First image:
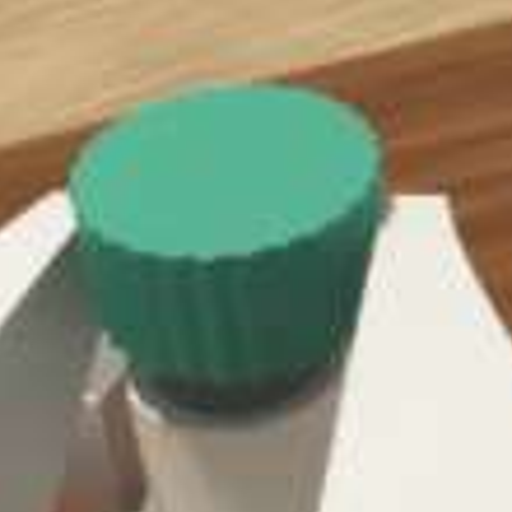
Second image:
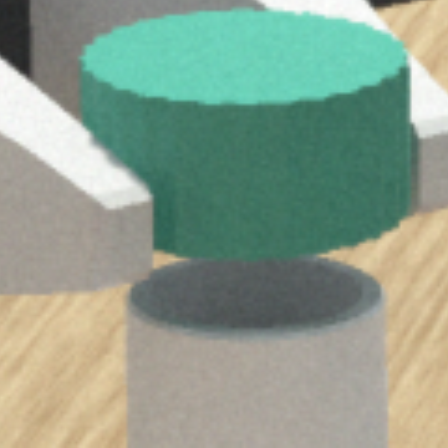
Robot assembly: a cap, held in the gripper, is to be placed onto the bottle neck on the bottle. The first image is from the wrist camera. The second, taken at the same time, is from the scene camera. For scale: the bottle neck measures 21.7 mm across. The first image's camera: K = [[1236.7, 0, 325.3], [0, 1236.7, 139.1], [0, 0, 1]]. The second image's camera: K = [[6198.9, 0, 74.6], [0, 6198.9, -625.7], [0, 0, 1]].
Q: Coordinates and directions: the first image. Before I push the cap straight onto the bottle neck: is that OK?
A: No. Move the cap 1.4 mm to the left. Then push it straight on.
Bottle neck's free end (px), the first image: (236, 348)
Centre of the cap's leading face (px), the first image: (241, 280)
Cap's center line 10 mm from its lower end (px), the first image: (228, 191)
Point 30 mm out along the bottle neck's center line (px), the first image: (195, 72)
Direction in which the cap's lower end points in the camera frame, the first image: [0.08, 0.84, 0.54]
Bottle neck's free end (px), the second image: (255, 292)
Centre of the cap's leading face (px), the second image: (246, 208)
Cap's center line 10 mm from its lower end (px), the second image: (245, 90)
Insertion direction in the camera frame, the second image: [0.02, 0.98, 0.18]
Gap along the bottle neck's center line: 7.7 mm
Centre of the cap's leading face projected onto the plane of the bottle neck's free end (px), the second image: (248, 297)
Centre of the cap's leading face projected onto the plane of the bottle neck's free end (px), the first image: (250, 343)
